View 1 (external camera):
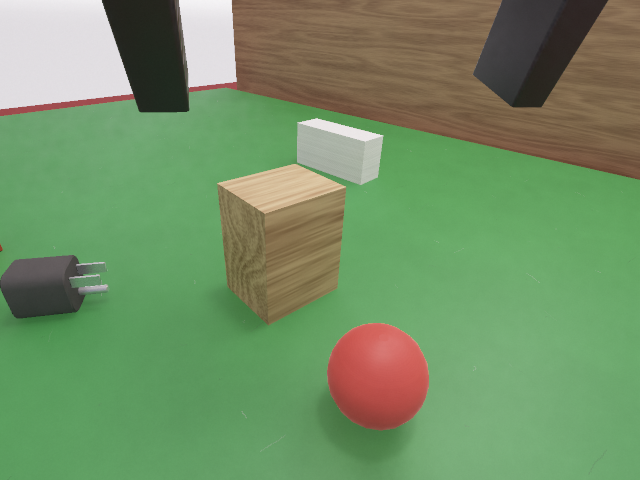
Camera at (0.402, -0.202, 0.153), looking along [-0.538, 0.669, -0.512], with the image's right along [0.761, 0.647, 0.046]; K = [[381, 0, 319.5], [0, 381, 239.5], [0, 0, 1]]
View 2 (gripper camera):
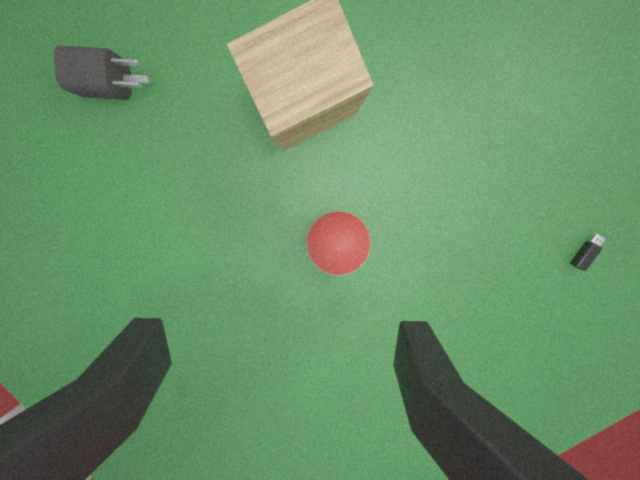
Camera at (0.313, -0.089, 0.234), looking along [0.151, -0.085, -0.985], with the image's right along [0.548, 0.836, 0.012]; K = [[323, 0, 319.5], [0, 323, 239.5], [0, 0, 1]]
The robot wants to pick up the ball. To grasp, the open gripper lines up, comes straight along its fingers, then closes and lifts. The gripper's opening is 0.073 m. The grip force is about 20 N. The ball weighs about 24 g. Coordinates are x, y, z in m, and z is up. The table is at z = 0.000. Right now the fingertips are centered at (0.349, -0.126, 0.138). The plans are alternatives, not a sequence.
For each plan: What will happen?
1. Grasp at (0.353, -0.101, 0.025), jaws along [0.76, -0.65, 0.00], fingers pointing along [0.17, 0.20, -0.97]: It's held firmly, and lifts cleanly.
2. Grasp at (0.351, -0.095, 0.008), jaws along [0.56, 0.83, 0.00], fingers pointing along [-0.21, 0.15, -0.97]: It's held firmly, and lifts cleanly.
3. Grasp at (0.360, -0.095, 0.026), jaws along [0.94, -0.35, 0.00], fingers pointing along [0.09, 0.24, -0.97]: It's held firmly, and lifts cleanly.
